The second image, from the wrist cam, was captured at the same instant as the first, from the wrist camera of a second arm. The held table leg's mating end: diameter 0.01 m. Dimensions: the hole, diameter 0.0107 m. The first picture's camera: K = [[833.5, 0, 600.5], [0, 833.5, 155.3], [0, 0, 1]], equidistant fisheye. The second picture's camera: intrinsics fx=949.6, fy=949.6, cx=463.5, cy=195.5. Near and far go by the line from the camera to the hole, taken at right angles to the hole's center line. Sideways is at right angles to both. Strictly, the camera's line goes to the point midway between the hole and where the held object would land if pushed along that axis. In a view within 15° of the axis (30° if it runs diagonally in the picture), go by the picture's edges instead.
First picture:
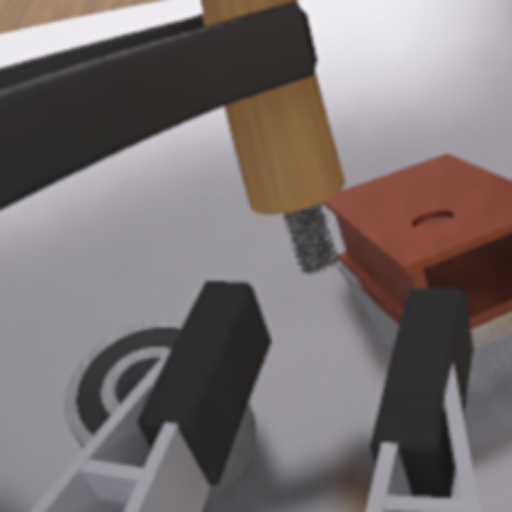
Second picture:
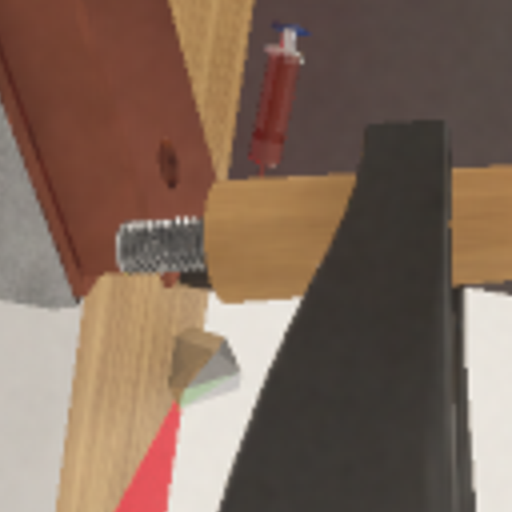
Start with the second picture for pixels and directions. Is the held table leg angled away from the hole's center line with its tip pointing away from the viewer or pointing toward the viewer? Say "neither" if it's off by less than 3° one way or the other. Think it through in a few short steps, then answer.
If it were straight, the held table leg would be seen about 66° from end-on
It's seen about 68° from end-on
Its rear end leans 68 - 66 = 2° away from the viewer, so its tip points toward the viewer
Answer: neither
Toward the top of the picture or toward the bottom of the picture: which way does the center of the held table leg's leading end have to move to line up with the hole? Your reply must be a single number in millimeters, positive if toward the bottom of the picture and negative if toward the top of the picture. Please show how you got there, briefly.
Tip at [125, 248], hole at [168, 164]
Gap along the axis ≈ 0.3 mm
Pushed straight in, it lands at [123, 248]
Its miss has a component of 79.3 px toward the bottom of the picture
Scale that way ≈ 5.12 px/mm
Offset = 79.3 / 5.12 = 15.5 mm
Answer: -15.5
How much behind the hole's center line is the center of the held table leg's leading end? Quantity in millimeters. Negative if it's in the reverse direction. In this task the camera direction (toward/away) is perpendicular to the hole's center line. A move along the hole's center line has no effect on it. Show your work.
The second picture: tip at [125, 248], hole at [168, 164]
The first picture: tip at [318, 265], hole at [432, 219]
Let g be the gap along the axis, d the offset away from the second picture's camera, and s the offset downward in the second picture
s ≈ 15.5 mm
In the second picture it looks -9.3 mm out along the axis: 0.94 g + 0.35 d - 0.01 s = -9.3
In the first picture it looks -28.5 mm across the axis (right is positive): 0.99 d - 0.13 s = -28.5
Solving: g = 0.2 mm, d = -26.8 mm
Answer: -26.8
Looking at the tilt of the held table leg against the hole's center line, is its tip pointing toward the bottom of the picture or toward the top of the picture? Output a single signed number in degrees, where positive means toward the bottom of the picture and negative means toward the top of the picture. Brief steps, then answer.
Tip at [125, 248]
50 mm back along its center line: [399, 230]
If it were straight, that would be at [397, 220]
The difference has a component of 10.2 px toward the bottom of the picture
At about 5.59 px/mm, that's 10.2 / 5.59 = 1.8 mm
Its rear end leans asin(1.8 / 50) = 2° that way, so its tip points toward the top of the picture
Answer: -2
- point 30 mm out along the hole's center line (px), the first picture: [404, 101]
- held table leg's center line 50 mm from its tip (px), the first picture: [261, 54]
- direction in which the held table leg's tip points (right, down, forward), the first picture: [0.14, 0.93, 0.35]
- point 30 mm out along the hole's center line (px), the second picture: [309, 148]
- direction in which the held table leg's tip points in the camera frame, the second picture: [-1.00, 0.07, 0.04]
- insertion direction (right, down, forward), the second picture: [-0.99, 0.10, 0.06]
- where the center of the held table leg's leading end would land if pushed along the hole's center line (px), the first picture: [319, 266]
